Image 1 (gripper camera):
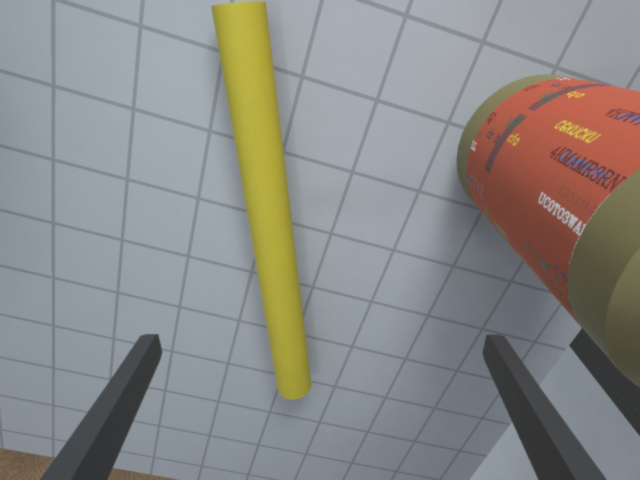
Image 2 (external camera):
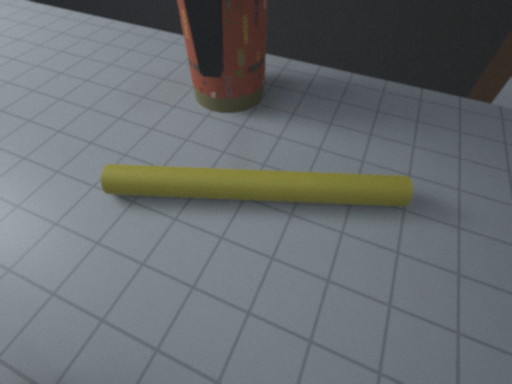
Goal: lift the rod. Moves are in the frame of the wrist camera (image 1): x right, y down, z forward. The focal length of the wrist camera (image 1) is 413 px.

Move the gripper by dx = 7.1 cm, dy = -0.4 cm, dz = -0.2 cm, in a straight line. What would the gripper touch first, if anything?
The bottle

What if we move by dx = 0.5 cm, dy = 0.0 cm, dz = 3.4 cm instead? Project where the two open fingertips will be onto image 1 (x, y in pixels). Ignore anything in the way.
[212, 318] and [461, 319]

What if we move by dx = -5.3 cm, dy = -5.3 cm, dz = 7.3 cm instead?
[105, 185] and [302, 185]
